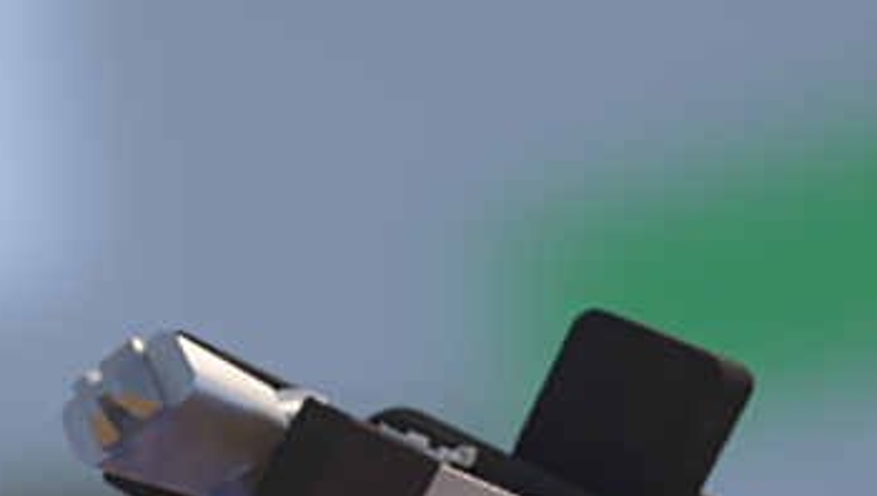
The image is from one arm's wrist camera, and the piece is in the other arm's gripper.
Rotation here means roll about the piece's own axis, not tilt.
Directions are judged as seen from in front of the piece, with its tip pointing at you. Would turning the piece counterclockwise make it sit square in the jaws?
Yes
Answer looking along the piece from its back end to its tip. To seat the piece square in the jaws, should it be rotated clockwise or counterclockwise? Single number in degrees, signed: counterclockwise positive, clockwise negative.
-32
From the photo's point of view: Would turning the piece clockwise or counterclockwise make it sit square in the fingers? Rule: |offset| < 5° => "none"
Counterclockwise
